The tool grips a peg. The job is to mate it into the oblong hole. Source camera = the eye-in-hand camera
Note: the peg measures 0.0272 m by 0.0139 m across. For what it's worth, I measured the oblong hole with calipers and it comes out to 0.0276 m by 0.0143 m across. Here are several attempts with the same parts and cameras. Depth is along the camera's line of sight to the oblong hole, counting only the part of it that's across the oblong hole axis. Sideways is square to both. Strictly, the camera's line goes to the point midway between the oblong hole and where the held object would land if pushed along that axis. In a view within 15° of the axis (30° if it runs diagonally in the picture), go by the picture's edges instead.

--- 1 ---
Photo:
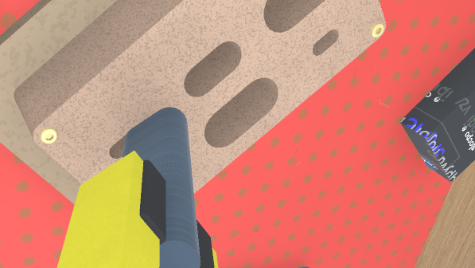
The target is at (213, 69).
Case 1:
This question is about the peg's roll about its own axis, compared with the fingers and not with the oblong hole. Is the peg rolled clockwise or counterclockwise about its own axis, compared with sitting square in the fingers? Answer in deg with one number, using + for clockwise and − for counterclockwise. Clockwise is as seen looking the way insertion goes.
0

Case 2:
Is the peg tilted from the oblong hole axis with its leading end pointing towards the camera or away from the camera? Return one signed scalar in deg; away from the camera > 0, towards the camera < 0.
22

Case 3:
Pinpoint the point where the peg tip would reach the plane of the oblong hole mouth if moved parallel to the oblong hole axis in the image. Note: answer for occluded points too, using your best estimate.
(151, 127)

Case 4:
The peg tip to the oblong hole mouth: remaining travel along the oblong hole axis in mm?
5 mm

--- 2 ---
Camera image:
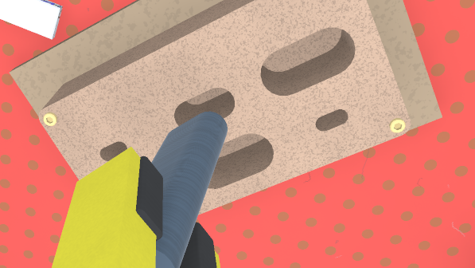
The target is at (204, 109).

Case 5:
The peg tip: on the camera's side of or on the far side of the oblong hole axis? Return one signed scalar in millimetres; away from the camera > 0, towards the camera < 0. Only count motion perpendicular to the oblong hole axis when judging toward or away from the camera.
1

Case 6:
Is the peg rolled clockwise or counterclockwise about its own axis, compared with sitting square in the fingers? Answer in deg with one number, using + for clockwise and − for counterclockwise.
-2

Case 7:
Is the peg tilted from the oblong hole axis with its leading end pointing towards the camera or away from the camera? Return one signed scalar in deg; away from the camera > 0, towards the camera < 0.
-1

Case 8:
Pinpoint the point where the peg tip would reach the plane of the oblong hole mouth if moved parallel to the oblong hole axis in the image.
(199, 111)

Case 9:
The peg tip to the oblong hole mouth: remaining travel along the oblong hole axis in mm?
26 mm

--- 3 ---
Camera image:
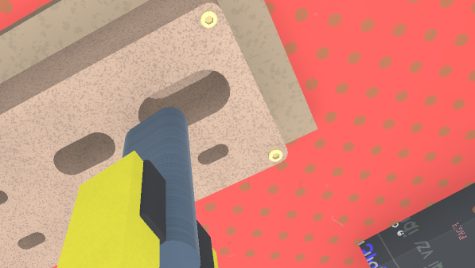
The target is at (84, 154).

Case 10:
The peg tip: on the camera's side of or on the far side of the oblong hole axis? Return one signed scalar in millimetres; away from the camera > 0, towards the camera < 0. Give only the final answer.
-14

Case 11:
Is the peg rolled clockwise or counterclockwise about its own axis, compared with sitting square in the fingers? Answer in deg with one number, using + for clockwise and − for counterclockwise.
0

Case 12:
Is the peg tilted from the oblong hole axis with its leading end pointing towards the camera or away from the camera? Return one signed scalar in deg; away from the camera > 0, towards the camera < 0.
7

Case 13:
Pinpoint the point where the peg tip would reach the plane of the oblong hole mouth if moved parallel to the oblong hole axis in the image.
(154, 124)

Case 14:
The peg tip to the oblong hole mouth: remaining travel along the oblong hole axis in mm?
6 mm

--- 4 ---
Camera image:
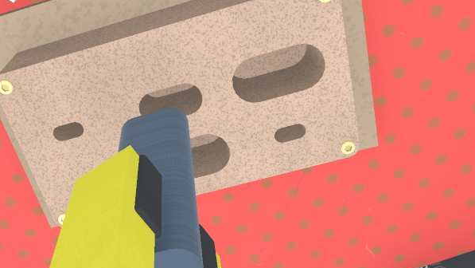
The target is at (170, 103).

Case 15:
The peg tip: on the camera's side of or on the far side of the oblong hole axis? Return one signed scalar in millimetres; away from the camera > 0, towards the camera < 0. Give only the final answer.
3

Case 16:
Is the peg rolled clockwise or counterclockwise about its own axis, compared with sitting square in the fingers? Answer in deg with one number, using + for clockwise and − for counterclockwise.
18

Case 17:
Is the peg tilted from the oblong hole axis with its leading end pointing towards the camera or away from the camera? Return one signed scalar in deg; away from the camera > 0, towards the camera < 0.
-1

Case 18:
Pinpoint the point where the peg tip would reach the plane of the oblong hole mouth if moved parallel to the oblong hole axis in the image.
(155, 109)

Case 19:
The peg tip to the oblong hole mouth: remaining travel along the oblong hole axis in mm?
21 mm

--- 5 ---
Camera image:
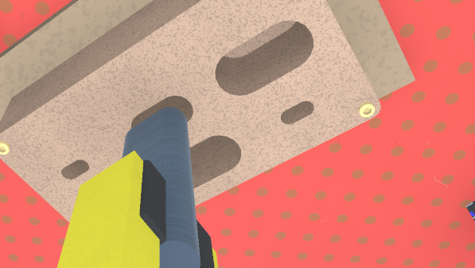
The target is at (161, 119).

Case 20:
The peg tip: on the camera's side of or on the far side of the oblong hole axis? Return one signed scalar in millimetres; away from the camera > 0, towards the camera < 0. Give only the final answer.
1

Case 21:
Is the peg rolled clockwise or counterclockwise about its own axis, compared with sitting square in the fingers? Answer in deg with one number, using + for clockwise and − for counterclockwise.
0

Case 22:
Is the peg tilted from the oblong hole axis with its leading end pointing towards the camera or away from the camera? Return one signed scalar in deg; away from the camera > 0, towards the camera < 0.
10

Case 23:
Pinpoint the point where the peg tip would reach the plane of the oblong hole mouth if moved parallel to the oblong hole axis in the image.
(156, 121)

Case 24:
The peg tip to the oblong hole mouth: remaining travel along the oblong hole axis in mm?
8 mm

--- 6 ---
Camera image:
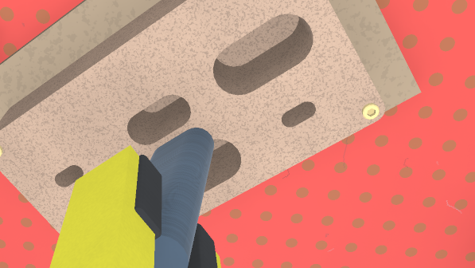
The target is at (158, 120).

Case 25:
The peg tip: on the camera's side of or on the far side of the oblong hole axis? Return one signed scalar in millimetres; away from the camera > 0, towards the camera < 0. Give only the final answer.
12

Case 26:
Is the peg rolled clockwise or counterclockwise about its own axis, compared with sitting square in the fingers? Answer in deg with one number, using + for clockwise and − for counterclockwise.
0

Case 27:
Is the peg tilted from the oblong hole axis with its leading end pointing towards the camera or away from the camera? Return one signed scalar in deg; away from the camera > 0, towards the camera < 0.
8

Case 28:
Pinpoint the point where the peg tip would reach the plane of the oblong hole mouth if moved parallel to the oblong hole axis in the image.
(182, 149)

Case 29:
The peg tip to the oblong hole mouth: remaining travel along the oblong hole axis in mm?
3 mm

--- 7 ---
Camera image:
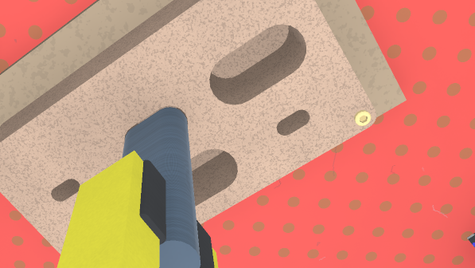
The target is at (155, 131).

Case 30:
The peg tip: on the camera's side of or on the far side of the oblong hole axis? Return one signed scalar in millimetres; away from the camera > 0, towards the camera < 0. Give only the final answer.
0

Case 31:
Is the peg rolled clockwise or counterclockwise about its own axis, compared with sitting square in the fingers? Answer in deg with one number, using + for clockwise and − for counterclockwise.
0

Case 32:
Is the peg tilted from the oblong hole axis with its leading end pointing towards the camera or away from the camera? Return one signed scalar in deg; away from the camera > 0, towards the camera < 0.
0

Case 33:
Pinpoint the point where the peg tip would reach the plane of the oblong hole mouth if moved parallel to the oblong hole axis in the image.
(155, 131)

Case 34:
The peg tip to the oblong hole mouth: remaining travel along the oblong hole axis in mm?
1 mm
